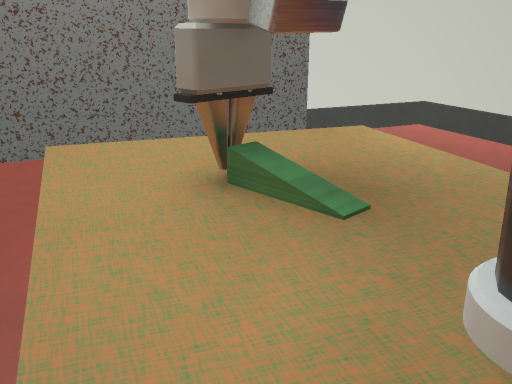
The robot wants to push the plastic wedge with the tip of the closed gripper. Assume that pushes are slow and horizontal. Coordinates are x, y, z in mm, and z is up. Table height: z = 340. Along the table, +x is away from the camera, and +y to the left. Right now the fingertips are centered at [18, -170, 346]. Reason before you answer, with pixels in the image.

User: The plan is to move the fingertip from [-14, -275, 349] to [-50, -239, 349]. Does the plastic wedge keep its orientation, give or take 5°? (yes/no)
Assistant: Center of mass: [278, 177]
Path: [354, 176] to [315, 189]
Looking along the push, its line passes 36 mm left of the center of mass.
Pushing on the left turns it clockwise.
Answer: no
